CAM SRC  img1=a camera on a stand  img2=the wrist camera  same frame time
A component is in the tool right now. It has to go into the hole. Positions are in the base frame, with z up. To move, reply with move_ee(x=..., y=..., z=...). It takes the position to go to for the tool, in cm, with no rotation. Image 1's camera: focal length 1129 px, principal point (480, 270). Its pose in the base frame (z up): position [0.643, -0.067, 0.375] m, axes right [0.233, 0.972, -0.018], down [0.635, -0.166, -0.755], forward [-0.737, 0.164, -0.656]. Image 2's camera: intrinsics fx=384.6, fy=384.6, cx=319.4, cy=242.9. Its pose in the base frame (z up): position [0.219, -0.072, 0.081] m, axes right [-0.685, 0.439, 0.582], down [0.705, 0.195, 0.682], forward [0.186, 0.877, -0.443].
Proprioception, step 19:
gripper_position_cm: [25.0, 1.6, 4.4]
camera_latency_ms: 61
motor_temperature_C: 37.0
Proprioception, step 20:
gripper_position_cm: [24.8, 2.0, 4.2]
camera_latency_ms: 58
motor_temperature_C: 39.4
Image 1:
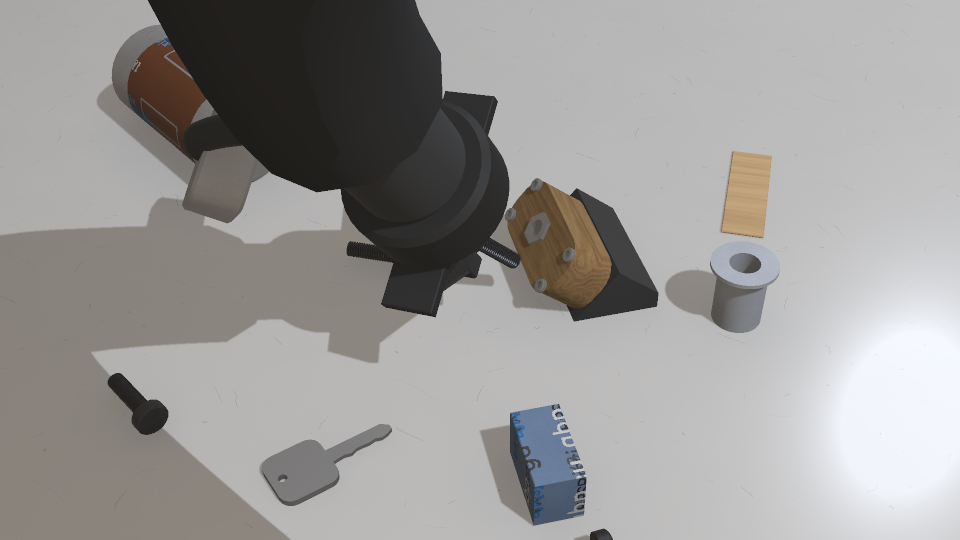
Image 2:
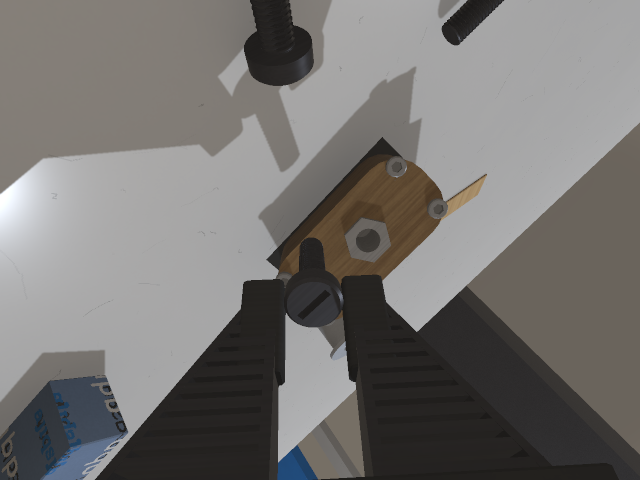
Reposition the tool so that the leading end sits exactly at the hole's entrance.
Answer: move_ee(x=23.4, y=3.4, z=4.9)
